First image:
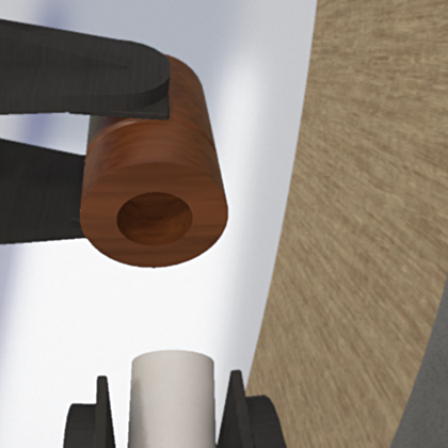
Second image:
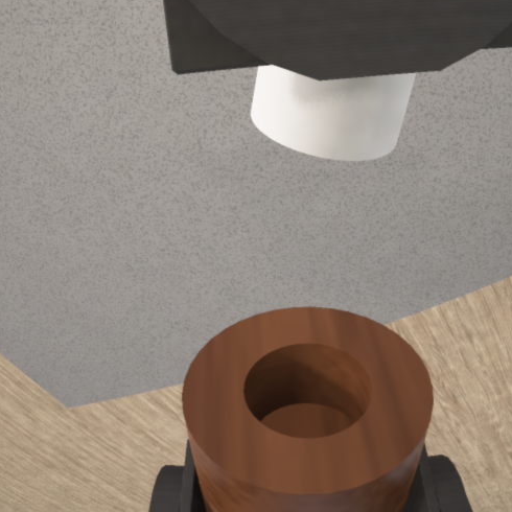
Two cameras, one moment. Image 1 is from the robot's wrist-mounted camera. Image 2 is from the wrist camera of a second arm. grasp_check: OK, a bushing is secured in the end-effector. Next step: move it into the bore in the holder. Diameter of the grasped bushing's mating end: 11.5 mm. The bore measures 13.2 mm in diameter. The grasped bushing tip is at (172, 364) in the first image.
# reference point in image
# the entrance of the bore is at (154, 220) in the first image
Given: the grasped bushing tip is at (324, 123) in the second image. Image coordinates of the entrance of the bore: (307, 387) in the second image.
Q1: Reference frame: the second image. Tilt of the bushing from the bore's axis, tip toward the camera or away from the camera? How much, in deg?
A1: 2 deg away
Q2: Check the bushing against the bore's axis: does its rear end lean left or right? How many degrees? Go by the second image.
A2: 11 deg right
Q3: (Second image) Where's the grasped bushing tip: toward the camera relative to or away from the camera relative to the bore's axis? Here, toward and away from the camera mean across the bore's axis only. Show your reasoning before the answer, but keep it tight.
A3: The second image: tip at (324, 123), bore at (307, 387)
The first image: tip at (172, 364), bore at (154, 220)
Let g be the gap along the axis, d the offset away from the second image's camera, and s the offset to the right in the second image
s ≈ 0.9 mm
In the second image it looks 19.6 mm out along the axis: 0.65 g + 0.76 d - 0.01 s = 19.6
In the first image it looks 1.4 mm across the axis (right is positive): 0.98 d - 0.2 s = 1.4
Solving: g = 28.3 mm, d = 1.6 mm
=> away
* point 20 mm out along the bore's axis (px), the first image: (159, 313)
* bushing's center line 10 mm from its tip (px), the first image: (171, 431)
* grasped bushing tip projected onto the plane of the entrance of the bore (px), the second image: (317, 376)
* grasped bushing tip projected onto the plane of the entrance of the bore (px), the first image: (162, 224)
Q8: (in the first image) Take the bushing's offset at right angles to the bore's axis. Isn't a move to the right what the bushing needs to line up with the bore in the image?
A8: No
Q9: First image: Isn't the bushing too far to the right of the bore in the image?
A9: Yes
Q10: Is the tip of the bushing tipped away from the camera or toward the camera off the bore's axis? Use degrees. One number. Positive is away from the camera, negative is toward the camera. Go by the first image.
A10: -10
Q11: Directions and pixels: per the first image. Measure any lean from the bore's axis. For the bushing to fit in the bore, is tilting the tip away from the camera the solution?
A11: Yes
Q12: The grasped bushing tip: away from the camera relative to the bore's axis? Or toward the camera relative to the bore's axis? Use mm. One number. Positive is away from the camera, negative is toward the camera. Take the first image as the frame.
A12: 1.3
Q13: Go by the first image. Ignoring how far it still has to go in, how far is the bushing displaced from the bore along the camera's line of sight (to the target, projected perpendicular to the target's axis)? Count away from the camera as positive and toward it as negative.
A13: +1.3 mm
